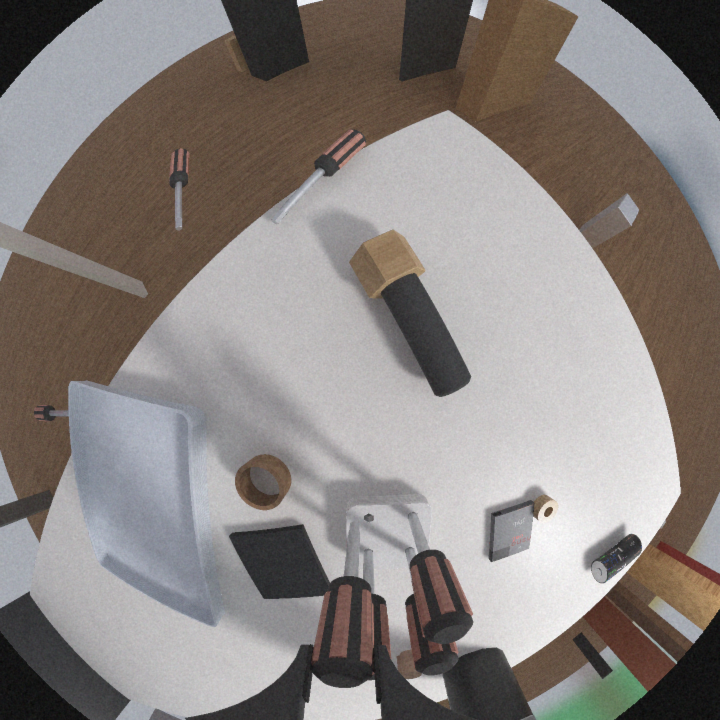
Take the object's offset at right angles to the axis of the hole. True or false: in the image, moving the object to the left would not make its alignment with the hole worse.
False
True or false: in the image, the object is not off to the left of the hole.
False
